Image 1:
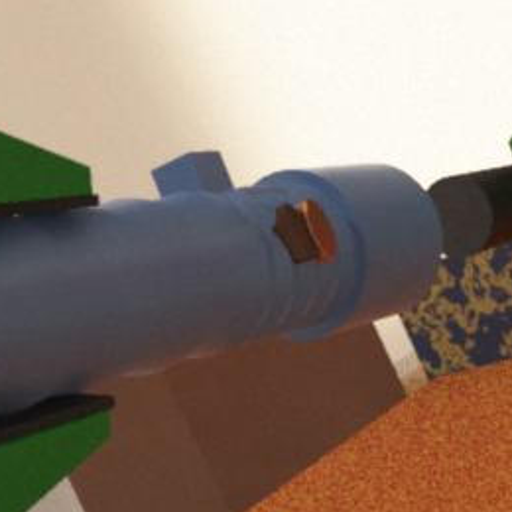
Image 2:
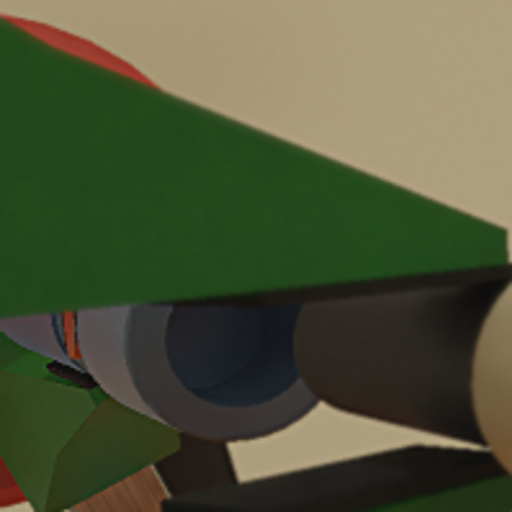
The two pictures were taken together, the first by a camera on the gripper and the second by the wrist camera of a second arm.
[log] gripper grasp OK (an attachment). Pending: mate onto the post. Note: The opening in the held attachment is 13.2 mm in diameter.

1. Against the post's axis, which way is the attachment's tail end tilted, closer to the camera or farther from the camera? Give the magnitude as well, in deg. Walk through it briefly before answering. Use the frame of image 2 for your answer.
Leading end at (242, 336)
30 mm back along its center line: (149, 310)
If it were straight, that would be at (150, 320)
The difference has a component of 3.0 px closer to the camera
At about 10.21 px/mm, that's 3.0 / 10.21 = 0.3 mm
Its tail end leans asin(0.3 / 30) = 1° that way, so its leading end points farther from the camera
Answer: closer, 1 degree
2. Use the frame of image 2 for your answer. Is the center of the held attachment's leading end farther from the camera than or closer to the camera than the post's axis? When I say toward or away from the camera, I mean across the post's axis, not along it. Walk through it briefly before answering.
Image 2: leading end at (242, 336), post at (370, 340)
Image 1: leading end at (377, 239), post at (455, 216)
Let g be the gap along the axis, d the offset away from image 2's camera, and s the offset downward in image 2
s ≈ 1.4 mm
In image 2 it looks 10.9 mm out along the axis: 0.37 g - 0.93 d + 0.01 s = 10.9
In image 1 it looks 10.2 mm out along the axis: 0.5 g + 0.77 d - 0.39 s = 10.2
Solving: g = 24.5 mm, d = -2.0 mm
Answer: closer
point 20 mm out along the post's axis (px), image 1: (381, 235)
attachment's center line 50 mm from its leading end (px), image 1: (65, 299)
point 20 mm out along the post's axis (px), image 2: (284, 327)
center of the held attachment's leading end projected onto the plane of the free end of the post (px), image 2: (344, 353)
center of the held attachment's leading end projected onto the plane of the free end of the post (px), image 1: (469, 215)
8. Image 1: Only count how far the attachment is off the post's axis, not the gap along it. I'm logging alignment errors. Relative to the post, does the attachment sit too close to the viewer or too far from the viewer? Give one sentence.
It sits too close to the viewer.
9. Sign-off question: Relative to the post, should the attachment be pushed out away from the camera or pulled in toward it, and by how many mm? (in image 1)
Out away from the camera, 2.3 mm
